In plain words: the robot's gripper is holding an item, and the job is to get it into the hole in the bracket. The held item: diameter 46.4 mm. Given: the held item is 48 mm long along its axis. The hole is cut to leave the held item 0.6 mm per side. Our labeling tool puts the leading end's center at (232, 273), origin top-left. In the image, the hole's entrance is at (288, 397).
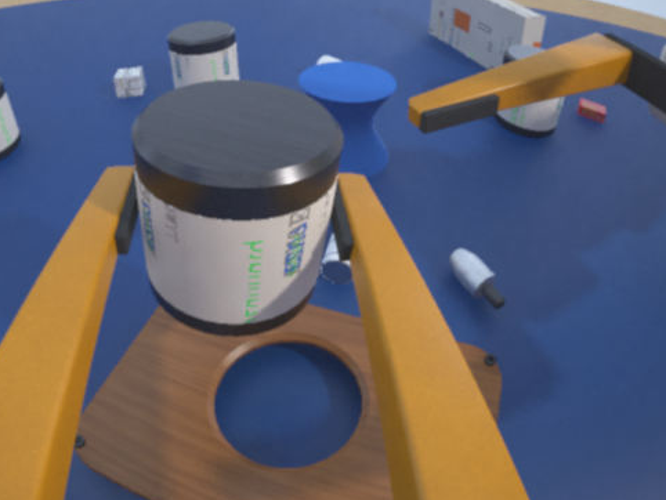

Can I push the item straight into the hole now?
Not yet. Swing the item's tail end 6° left, pivoting on its leading end. Move the item 14 mm right and 19 mm closer to the camera. Then guide it straight in.
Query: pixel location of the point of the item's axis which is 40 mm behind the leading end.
(236, 150)
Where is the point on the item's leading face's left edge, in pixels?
(156, 272)
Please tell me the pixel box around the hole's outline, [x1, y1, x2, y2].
[213, 336, 362, 466]
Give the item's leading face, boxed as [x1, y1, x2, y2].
[156, 224, 307, 334]
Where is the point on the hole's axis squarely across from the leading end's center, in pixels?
(289, 325)
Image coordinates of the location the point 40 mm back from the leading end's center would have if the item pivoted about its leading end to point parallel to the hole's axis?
(217, 152)
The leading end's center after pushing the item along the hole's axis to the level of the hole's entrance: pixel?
(242, 350)
